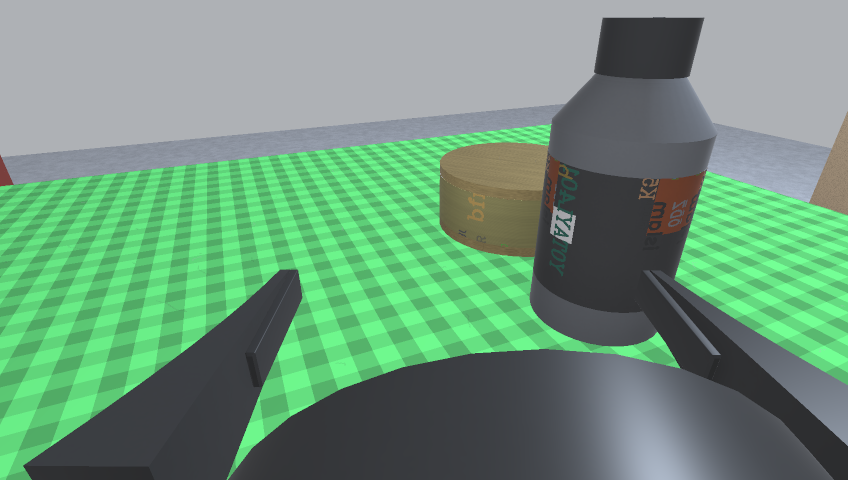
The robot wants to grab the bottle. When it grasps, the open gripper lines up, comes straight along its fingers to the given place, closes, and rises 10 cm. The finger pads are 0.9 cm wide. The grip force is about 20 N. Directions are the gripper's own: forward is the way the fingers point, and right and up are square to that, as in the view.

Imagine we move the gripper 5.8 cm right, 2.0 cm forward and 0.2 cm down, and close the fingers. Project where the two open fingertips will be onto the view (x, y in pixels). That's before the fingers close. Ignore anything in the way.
(510, 252) and (801, 253)

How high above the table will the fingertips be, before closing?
4.3 cm

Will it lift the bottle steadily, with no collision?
No

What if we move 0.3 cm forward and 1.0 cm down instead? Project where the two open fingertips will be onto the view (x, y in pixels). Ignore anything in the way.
(308, 306) and (624, 307)

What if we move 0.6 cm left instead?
(278, 283) and (614, 284)

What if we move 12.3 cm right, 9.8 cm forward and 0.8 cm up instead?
(631, 149) and (829, 149)

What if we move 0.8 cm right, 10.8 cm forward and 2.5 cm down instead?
(378, 209) and (551, 209)
